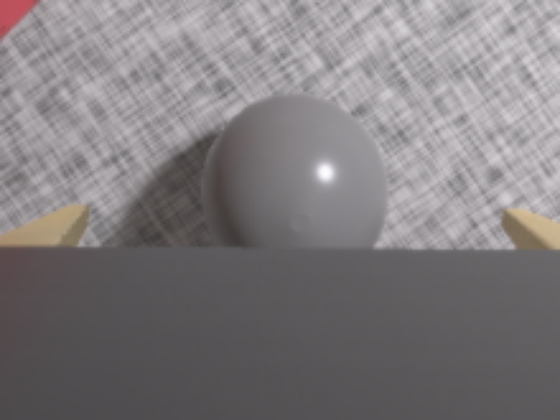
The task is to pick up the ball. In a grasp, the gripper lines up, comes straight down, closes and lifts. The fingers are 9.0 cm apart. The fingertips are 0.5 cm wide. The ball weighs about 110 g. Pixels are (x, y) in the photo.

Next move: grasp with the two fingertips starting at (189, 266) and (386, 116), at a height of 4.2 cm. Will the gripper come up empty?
No.
